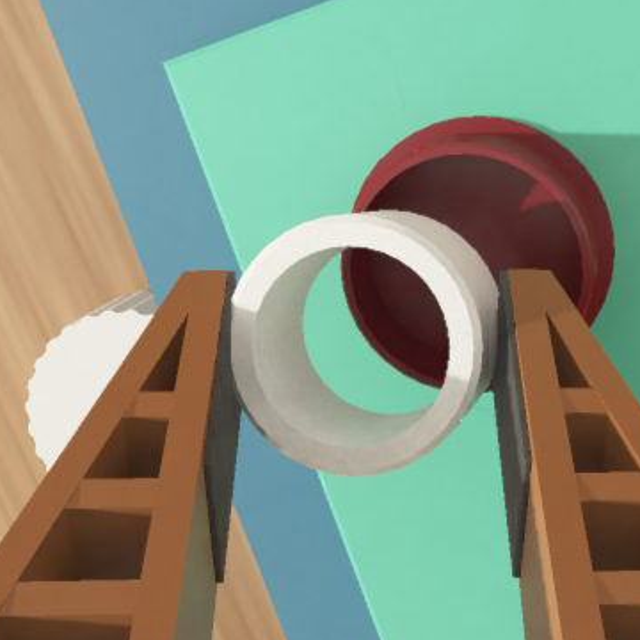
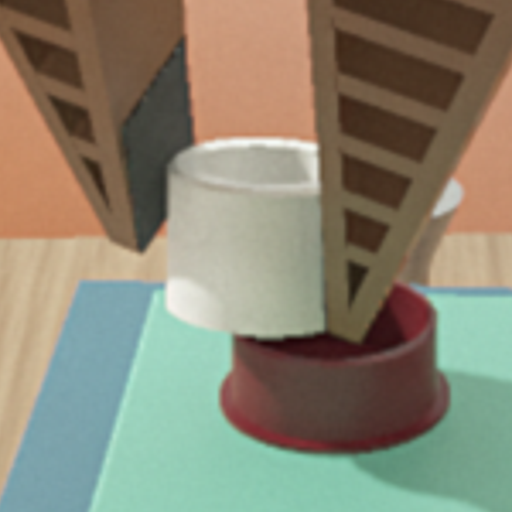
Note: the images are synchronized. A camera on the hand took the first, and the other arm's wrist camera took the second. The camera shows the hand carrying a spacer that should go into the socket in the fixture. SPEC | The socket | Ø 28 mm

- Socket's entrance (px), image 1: [465, 271]
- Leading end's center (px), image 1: [389, 326]
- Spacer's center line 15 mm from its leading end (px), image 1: [361, 340]
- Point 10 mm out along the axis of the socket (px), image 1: [452, 288]
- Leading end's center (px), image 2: [261, 303]
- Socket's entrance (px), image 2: [333, 315]
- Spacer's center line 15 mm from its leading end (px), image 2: [265, 202]
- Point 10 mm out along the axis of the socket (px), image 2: [333, 252]
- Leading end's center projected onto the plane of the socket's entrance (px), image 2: [262, 323]
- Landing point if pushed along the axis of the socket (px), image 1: [394, 319]

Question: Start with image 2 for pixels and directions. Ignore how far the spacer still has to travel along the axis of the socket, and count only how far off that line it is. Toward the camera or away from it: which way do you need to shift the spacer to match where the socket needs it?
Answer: Away

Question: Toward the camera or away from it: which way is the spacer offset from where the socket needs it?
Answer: Toward

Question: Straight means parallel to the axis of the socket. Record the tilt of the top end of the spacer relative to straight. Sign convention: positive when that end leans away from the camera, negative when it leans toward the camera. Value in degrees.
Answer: 7°

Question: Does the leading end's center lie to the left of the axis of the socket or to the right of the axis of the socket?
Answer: Left

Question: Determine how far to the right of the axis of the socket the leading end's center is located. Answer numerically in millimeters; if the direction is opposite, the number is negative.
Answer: -10.4

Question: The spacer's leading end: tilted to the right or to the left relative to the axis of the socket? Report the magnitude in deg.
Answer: Left, 3 degrees

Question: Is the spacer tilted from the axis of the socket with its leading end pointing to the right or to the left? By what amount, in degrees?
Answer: Left, 3 degrees

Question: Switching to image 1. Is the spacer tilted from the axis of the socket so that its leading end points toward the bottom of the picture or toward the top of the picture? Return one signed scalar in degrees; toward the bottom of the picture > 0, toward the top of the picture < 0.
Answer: 8

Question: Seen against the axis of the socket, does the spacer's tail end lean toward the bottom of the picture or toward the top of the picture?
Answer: Up
